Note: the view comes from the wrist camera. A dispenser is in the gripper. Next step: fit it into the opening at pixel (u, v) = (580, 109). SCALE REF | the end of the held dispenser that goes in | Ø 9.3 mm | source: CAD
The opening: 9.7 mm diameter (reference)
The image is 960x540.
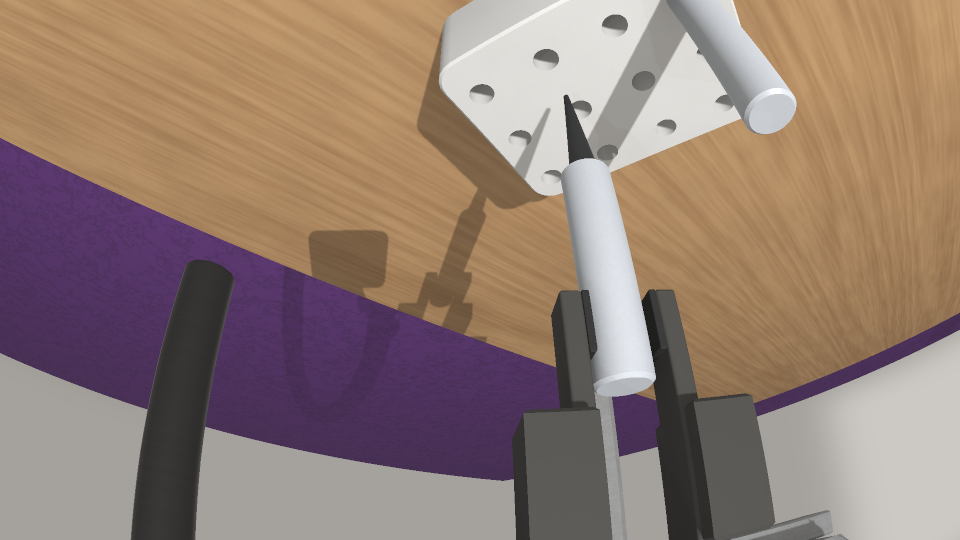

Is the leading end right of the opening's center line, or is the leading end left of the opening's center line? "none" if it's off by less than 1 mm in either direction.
Left
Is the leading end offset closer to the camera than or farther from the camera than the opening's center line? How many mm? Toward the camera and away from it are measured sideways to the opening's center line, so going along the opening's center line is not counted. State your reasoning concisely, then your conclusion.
Leading end at [566, 96], opening at [580, 109]
Gap along the axis ≈ 10.8 mm
Pushed straight in, it lands at [561, 80]
Its miss has a component of 33.2 px closer to the camera
Scale that way ≈ 2.0 px/mm
Offset = 33.2 / 2.0 = 16.6 mm
Answer: Closer, 16.6 mm
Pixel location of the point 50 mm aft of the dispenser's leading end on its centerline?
[590, 198]
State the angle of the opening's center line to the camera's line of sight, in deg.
39°
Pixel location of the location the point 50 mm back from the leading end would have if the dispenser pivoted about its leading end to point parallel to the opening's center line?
[590, 198]
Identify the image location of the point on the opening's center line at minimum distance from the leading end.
[584, 126]
